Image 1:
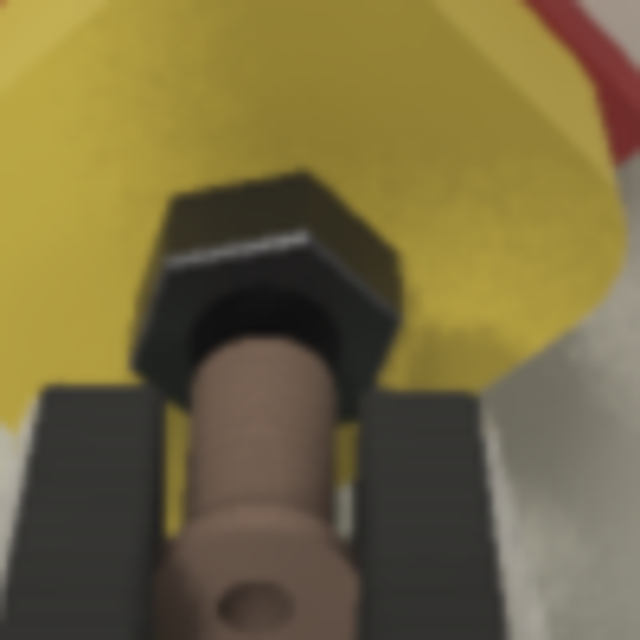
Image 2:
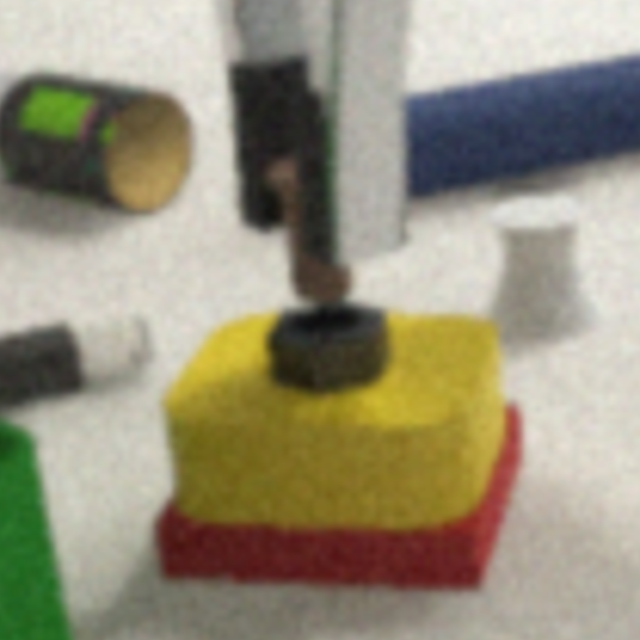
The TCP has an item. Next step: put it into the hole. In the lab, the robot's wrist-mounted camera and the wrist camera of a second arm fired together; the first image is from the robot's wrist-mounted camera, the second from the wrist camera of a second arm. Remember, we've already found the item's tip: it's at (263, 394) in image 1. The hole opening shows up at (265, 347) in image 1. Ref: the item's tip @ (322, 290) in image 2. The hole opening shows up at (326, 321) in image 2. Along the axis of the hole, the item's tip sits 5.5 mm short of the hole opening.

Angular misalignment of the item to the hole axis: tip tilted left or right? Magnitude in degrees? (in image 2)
0 degrees

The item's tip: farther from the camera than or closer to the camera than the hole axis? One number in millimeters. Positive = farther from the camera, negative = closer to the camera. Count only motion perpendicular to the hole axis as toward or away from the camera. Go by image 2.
0.0
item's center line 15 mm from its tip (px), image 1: (258, 539)
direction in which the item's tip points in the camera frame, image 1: [-0.09, -0.55, 0.83]
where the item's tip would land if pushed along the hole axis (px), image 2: (326, 321)
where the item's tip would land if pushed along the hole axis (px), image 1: (265, 347)
